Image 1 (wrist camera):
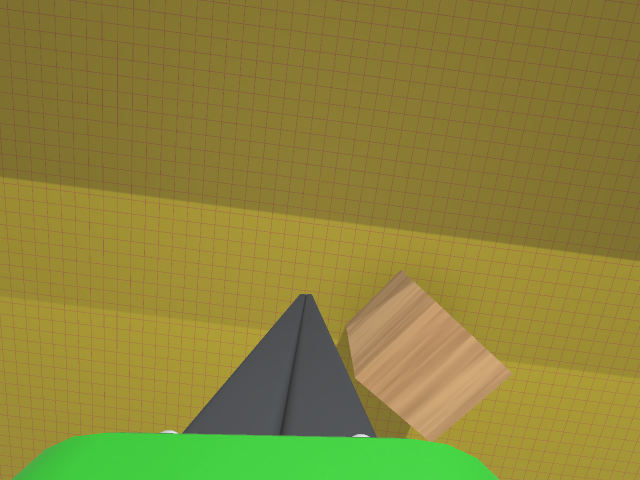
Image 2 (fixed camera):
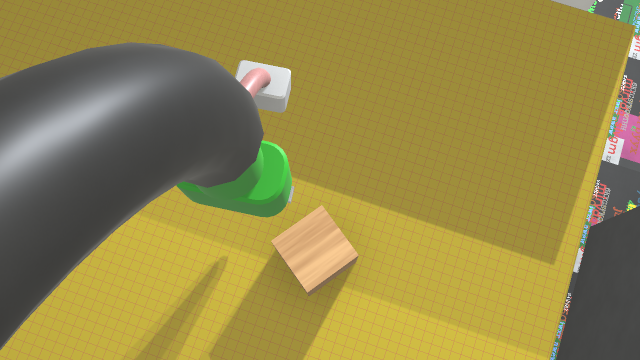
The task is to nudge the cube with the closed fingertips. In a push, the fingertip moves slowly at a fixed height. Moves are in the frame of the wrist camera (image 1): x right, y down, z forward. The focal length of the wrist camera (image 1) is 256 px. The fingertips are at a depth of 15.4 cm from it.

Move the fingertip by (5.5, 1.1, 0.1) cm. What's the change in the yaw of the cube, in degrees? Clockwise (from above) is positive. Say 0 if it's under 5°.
17

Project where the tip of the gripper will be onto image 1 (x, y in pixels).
(397, 317)

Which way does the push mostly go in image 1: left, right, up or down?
right

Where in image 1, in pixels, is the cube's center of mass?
(414, 344)

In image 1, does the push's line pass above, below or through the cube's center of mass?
Above it

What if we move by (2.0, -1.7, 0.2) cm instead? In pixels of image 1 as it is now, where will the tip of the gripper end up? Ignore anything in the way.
(338, 270)

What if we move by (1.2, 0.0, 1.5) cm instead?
(325, 294)

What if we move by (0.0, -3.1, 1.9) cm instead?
(307, 247)

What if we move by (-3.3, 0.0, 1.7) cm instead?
(258, 293)
